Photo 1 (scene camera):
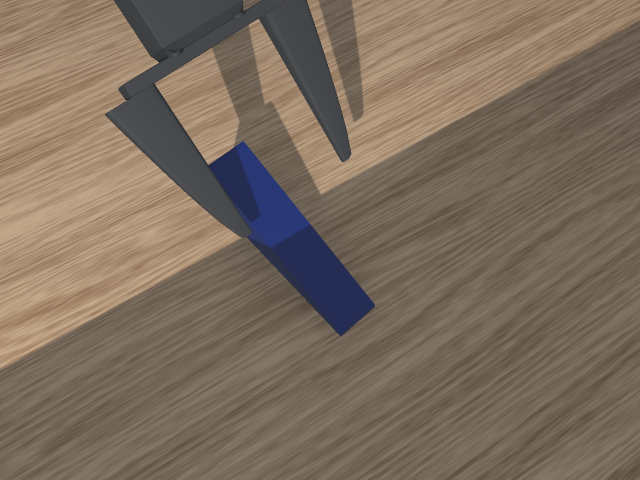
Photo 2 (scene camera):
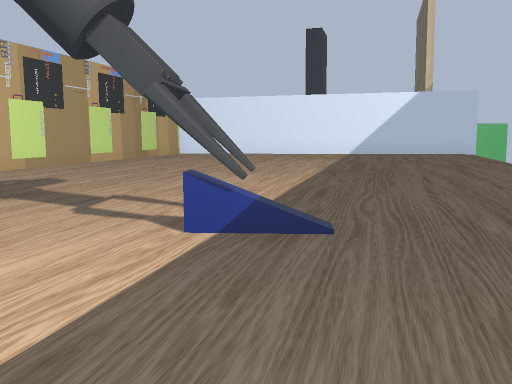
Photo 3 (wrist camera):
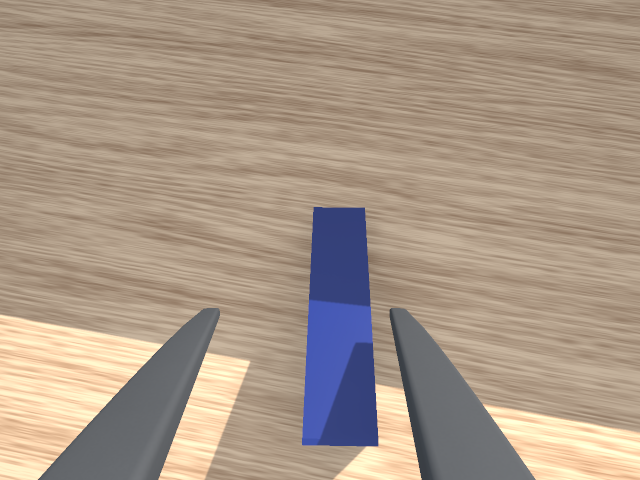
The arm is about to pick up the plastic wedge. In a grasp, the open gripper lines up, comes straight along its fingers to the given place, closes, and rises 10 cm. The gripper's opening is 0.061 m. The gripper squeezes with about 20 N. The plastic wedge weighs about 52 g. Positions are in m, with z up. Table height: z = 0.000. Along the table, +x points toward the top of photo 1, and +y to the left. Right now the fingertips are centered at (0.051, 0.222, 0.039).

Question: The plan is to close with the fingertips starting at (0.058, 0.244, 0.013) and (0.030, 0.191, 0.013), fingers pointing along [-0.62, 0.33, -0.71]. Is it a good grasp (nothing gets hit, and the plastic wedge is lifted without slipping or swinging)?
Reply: No.
